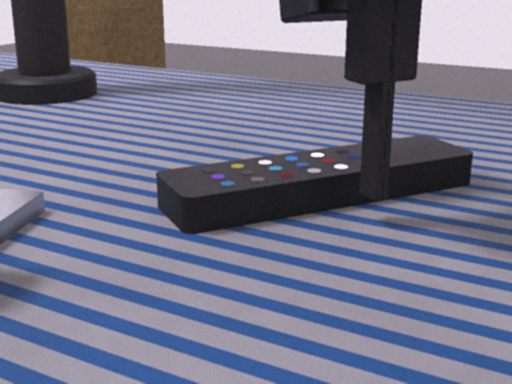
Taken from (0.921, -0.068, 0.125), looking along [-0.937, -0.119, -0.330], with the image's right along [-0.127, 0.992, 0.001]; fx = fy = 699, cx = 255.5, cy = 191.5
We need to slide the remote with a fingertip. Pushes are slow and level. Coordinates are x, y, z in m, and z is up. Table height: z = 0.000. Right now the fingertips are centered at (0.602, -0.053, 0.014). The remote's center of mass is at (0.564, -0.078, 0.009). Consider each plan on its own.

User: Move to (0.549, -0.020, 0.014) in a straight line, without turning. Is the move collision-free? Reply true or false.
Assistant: false

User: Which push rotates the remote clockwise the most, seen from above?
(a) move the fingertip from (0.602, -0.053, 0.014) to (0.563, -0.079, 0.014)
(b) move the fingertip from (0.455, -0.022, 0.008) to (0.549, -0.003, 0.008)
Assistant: (b)

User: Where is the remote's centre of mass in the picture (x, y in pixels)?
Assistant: (321, 178)

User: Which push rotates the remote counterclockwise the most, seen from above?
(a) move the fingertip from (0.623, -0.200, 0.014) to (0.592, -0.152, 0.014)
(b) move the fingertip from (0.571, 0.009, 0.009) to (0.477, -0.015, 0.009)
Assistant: (b)

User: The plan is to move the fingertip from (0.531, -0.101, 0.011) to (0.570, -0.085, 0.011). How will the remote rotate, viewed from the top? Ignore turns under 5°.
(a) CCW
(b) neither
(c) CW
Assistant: a

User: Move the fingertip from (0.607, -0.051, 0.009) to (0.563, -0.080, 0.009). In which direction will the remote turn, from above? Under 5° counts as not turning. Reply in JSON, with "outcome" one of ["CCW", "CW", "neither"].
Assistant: {"outcome": "neither"}

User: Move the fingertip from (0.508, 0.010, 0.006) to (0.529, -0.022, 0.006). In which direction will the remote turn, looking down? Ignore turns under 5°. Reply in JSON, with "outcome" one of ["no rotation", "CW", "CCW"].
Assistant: {"outcome": "no rotation"}

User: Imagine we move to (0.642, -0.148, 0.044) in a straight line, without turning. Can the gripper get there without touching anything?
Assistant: Yes

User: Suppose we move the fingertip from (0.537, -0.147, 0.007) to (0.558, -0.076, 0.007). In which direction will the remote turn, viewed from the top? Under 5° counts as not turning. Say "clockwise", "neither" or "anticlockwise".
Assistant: neither

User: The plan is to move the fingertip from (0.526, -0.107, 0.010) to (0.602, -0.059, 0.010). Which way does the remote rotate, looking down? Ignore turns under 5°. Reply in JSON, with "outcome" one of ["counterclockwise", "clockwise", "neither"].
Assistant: {"outcome": "counterclockwise"}

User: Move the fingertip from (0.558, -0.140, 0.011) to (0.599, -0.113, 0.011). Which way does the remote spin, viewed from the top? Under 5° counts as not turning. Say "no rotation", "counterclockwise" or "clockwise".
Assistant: counterclockwise

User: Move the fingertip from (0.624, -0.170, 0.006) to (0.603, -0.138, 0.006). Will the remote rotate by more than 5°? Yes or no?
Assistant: No

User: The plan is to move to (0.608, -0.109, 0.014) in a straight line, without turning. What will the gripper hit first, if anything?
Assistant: The remote
